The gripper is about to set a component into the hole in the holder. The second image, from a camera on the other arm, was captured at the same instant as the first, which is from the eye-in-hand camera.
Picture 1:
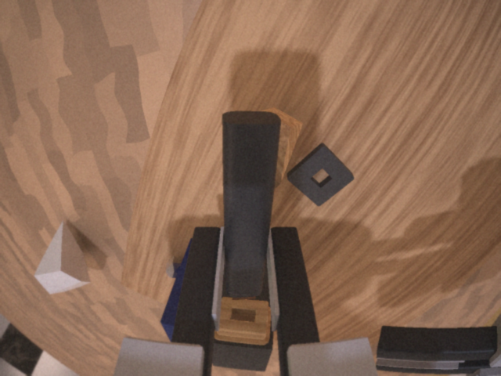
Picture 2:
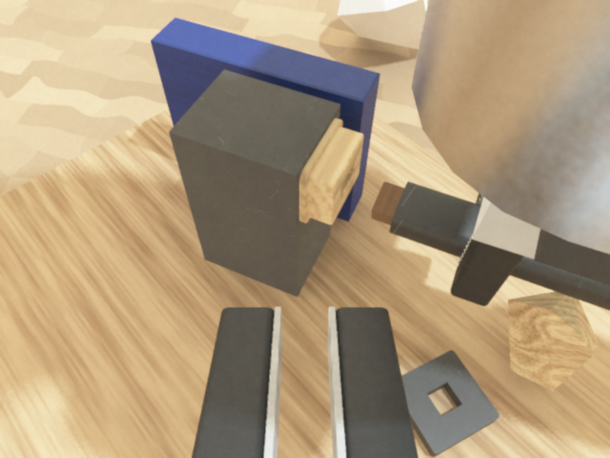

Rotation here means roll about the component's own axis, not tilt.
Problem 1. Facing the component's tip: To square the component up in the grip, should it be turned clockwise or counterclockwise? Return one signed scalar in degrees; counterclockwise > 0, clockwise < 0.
5
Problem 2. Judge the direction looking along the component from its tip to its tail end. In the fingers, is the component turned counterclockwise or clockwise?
clockwise
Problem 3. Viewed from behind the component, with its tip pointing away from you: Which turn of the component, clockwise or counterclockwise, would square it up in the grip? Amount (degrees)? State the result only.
5 degrees clockwise
